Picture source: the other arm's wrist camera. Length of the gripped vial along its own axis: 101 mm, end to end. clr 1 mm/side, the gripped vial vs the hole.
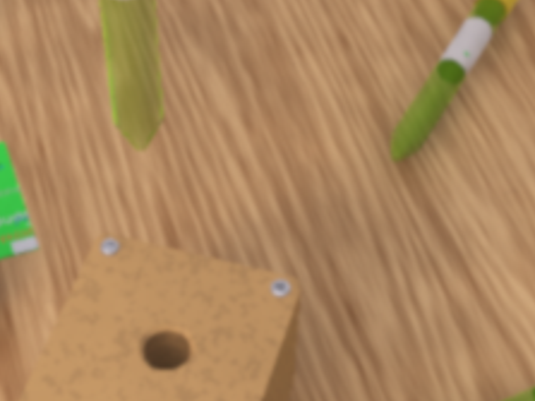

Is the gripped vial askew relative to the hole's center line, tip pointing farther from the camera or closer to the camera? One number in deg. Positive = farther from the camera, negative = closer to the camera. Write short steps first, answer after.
If it were straight, the gripped vial would be seen about 44° from end-on
It's seen about 42° from end-on
Its back end leans 44 - 42 = 2° closer to the camera, so its tip points farther from the camera
=> 2
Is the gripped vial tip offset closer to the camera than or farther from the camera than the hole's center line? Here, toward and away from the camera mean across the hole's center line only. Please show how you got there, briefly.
Tip at (141, 146), hole at (166, 347)
Gap along the axis ≈ 68.4 mm
Pushed straight in, it lands at (156, 317)
Its miss has a component of 31.2 px farther from the camera
Scale that way ≈ 2.91 px/mm
Offset = 31.2 / 2.91 = 10.7 mm
=> Farther
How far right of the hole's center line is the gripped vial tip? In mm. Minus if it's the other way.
-2.1
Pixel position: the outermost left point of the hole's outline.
(143, 349)
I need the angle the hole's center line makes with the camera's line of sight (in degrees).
35
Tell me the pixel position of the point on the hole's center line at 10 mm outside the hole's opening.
(165, 326)
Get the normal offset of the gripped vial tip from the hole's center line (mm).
11.0
